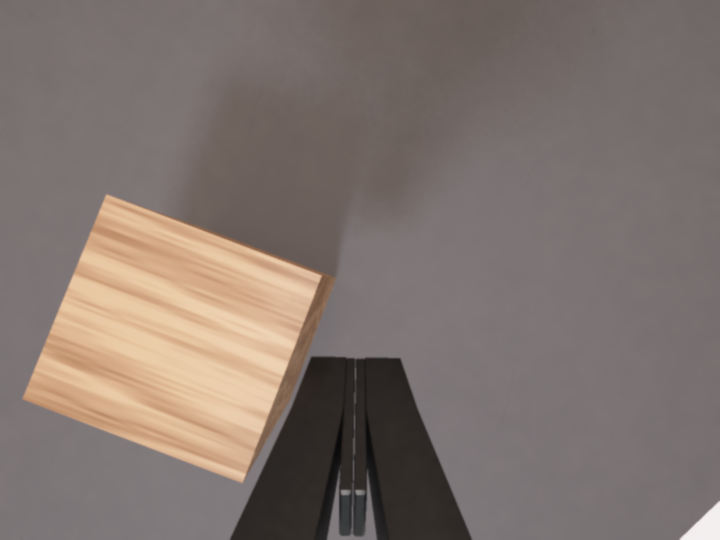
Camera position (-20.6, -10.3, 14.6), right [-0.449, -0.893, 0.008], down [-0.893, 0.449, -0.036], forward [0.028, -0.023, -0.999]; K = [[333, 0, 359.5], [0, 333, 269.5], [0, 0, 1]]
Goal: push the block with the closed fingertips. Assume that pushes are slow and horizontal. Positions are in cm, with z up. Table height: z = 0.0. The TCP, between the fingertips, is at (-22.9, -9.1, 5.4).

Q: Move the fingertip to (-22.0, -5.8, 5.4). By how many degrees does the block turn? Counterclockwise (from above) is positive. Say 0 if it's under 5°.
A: -25
